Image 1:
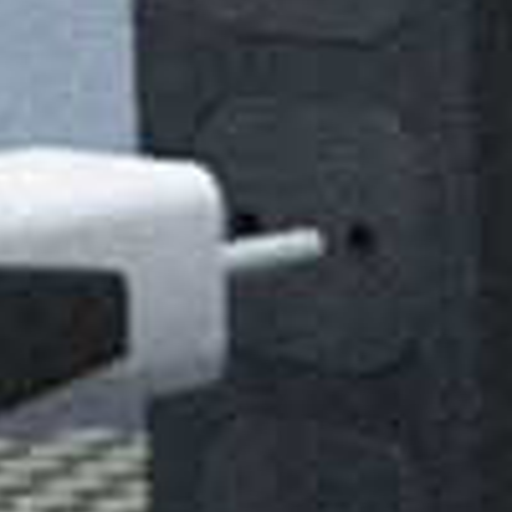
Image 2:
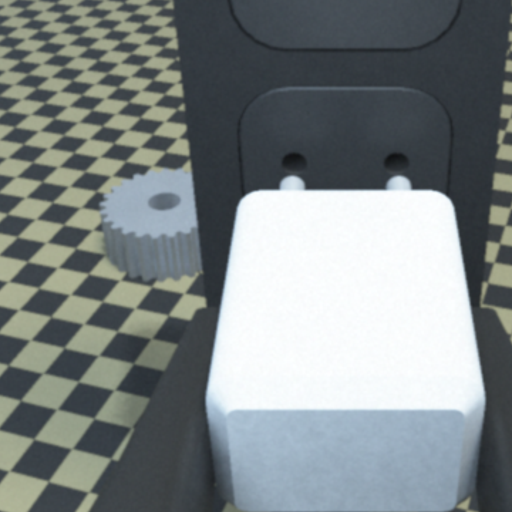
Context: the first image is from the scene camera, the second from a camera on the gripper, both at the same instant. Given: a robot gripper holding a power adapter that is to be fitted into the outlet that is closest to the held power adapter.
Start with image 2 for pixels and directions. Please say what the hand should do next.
It's lined up and straight, so push it straight in.
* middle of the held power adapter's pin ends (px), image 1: [256, 242]
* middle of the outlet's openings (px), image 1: [303, 234]
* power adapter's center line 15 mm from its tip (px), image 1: [159, 259]
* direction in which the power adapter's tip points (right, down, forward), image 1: [0.73, -0.15, 0.67]
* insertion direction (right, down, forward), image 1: [0.73, -0.15, 0.67]
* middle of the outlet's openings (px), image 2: [345, 163]
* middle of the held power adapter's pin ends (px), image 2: [345, 185]
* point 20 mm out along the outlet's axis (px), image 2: [345, 224]
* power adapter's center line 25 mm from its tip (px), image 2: [345, 269]
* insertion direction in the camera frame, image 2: [0.00, -0.58, 0.82]
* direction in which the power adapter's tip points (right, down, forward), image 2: [0.00, -0.58, 0.81]
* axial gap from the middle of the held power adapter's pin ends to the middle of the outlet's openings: 7.5 mm
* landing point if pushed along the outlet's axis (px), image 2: [345, 163]
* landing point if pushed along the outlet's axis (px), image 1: [303, 235]
